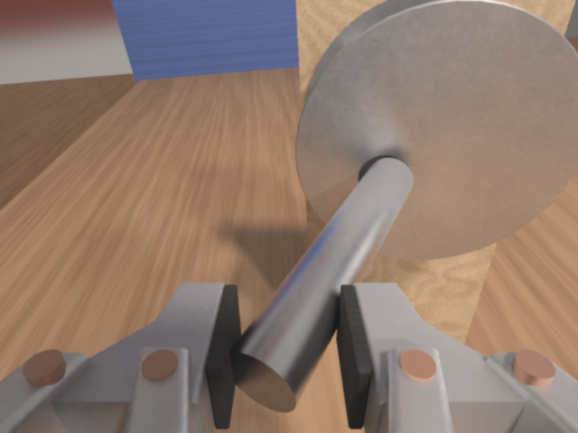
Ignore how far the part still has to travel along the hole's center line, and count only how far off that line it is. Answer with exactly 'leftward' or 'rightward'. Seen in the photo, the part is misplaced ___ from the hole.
rightward
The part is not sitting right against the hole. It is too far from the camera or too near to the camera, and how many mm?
Too near to the camera, by 2 mm.
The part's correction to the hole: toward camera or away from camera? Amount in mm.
Away from camera, 2 mm.
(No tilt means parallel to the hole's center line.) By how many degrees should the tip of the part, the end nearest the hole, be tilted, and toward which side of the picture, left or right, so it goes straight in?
20° to the left
